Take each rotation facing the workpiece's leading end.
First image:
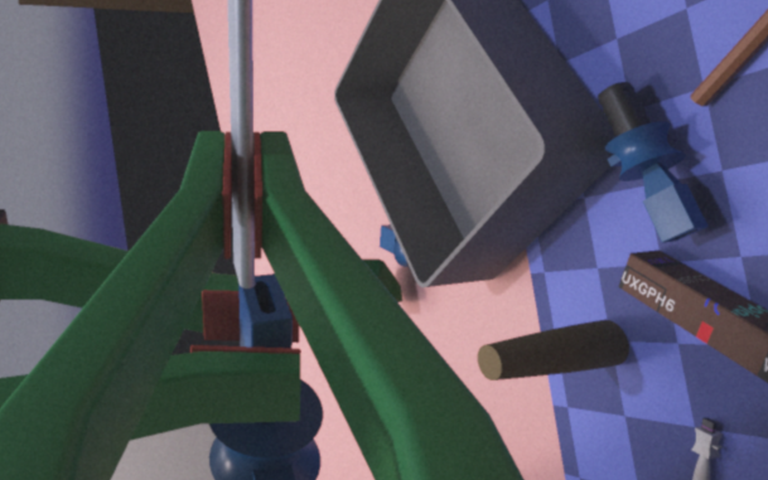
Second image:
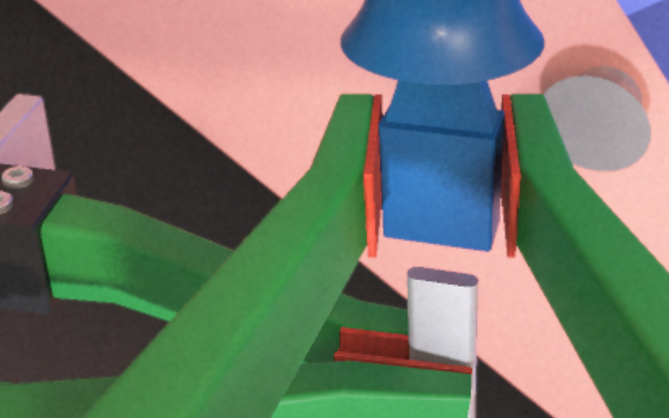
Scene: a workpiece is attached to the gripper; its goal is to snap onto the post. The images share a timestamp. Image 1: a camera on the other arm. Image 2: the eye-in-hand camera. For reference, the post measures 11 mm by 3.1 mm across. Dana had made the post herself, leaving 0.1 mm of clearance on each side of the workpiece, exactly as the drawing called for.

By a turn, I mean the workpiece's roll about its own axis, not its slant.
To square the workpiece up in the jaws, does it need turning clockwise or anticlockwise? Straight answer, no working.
clockwise
